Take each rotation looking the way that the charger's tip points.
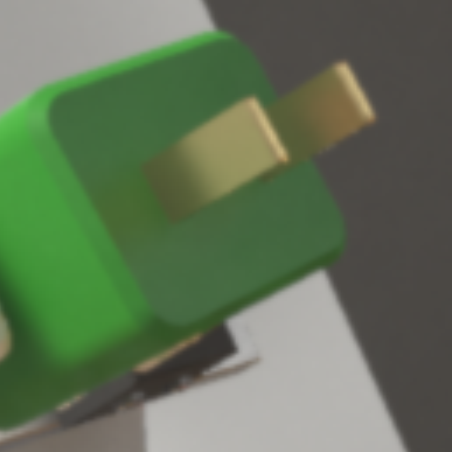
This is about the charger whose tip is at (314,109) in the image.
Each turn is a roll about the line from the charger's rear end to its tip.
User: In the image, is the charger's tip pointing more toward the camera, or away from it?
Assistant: toward
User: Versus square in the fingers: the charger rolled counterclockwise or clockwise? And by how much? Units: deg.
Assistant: clockwise, 9°
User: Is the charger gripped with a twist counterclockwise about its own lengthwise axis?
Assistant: no
